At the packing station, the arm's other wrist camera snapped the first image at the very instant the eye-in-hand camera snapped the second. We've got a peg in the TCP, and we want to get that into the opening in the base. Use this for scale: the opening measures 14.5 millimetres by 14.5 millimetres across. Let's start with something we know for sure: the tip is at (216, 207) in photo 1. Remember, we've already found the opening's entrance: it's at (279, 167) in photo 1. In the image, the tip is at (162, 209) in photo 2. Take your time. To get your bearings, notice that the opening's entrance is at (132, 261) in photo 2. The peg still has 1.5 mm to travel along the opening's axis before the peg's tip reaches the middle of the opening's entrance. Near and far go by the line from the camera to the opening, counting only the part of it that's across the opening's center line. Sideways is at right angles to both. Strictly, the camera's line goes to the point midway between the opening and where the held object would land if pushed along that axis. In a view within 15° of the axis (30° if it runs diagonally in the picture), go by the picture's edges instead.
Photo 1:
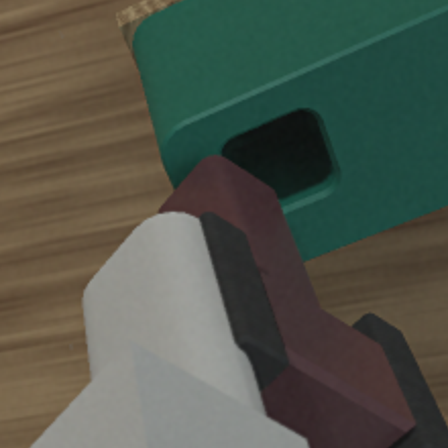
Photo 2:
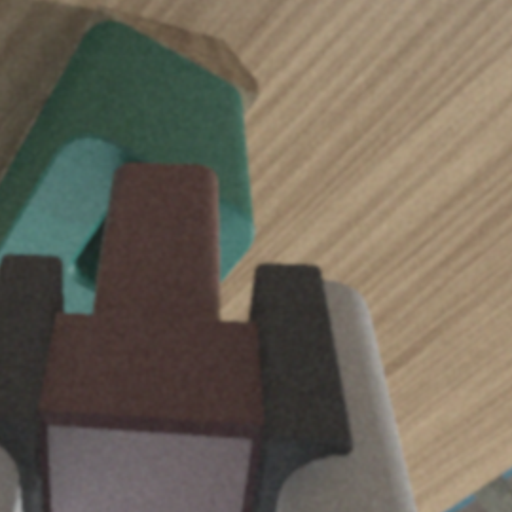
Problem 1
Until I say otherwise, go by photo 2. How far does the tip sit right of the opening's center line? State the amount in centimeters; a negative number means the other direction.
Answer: 0.37
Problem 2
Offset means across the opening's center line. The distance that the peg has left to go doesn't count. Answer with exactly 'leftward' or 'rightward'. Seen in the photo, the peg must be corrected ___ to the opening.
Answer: leftward
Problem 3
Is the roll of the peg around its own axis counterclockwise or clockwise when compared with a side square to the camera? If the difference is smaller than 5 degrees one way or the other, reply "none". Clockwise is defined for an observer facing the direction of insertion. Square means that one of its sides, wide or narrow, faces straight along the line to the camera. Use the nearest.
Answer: none
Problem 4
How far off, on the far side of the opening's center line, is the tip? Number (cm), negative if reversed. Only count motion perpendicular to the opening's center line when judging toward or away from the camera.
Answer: -1.00
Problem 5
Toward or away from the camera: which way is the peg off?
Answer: Toward the camera
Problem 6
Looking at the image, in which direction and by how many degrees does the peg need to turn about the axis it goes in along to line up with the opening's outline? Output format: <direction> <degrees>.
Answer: clockwise 30
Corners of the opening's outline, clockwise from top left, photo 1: (216, 147), (312, 106), (340, 186), (248, 224)
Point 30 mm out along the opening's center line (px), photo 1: (326, 279)
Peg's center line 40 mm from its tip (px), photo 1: (268, 375)
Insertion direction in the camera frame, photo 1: [0.00, -0.61, 0.79]
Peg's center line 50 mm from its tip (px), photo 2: (146, 474)
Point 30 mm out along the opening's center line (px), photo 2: (120, 400)
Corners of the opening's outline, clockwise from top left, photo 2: (115, 203), (202, 248), (148, 315), (66, 274)
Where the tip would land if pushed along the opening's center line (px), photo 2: (162, 204)
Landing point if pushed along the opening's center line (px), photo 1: (214, 203)
